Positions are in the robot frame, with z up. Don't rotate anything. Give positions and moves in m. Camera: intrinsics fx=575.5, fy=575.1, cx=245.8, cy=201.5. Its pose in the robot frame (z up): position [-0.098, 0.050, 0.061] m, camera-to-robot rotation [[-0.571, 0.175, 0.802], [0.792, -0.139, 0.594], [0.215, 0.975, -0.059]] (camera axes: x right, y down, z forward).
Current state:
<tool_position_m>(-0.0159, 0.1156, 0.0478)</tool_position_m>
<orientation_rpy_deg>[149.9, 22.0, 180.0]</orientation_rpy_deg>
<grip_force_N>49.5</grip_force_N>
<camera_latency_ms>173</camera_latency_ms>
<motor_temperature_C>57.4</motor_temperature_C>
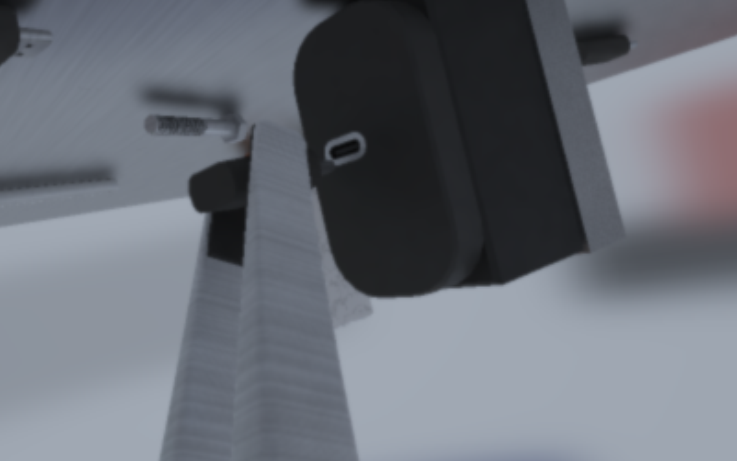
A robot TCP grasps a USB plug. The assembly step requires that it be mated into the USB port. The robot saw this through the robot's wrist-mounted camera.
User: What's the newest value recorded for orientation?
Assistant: [149.9, 22.0, 180.0]

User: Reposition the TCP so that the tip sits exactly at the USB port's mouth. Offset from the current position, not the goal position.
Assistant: (-0.0038, 0.0040, -0.0028)
